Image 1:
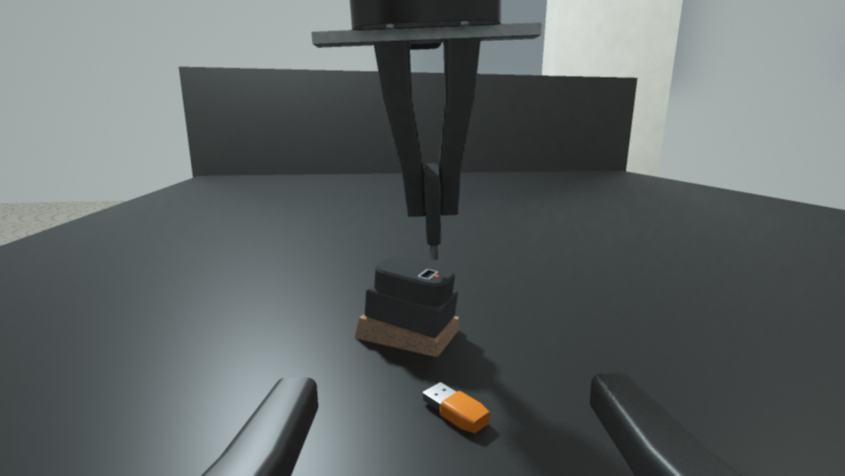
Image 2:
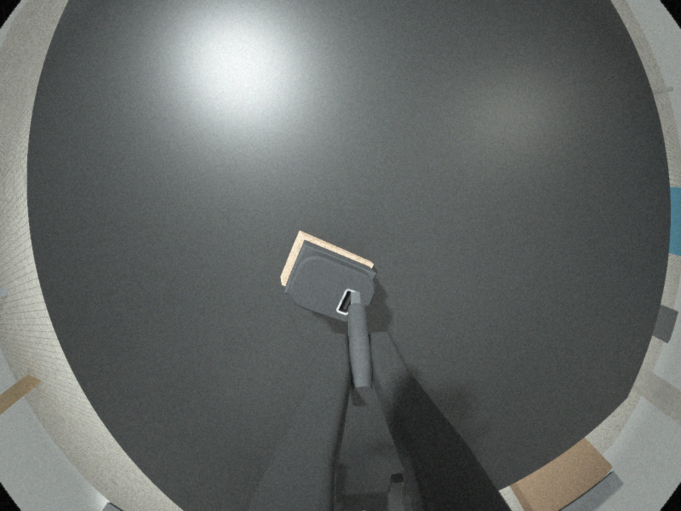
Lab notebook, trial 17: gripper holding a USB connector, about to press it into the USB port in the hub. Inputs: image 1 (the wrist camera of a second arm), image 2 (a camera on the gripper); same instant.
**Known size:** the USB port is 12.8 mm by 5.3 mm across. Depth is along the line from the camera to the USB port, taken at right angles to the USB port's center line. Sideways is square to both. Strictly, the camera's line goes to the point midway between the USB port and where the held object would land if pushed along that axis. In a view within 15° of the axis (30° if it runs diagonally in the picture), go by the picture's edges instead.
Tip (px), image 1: [433, 253]
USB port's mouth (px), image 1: [428, 274]
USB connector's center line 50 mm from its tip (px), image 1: [432, 176]
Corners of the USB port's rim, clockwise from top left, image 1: [419, 276], [428, 269], [436, 271], [427, 278]
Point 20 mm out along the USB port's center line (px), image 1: [431, 241]
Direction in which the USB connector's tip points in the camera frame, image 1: [0.03, 0.82, 0.57]
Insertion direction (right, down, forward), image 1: [-0.10, 0.95, 0.29]
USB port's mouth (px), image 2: [347, 302]
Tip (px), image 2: [355, 300]
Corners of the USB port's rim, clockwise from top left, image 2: [347, 290], [356, 293], [346, 313], [337, 310]
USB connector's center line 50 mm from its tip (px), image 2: [361, 388]
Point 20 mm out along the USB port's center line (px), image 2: [353, 318]
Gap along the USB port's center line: 10.8 mm
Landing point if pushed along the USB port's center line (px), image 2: [351, 293]
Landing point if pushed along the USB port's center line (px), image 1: [431, 271]
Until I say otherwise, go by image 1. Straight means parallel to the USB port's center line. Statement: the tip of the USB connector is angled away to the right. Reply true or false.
true
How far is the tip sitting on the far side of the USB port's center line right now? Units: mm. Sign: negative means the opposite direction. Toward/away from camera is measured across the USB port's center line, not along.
5.3
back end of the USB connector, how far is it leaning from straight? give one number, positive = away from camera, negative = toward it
-18°
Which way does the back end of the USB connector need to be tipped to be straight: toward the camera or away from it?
The back end needs to be tipped away from the camera.
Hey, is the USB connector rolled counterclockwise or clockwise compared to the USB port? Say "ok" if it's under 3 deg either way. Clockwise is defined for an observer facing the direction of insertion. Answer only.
Counterclockwise
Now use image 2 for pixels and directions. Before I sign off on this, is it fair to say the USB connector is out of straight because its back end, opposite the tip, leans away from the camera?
Yes
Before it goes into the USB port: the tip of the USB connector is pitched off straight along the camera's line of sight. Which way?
Toward the lens
